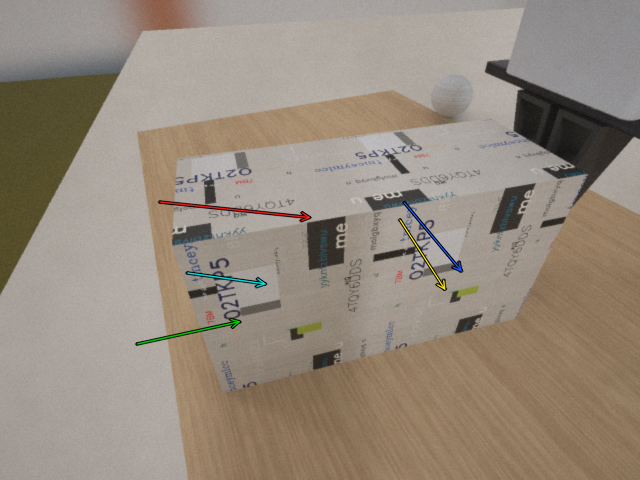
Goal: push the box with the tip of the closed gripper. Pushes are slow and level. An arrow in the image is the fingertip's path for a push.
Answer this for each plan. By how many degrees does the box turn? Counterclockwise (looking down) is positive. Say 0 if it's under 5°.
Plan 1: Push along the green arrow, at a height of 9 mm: 0
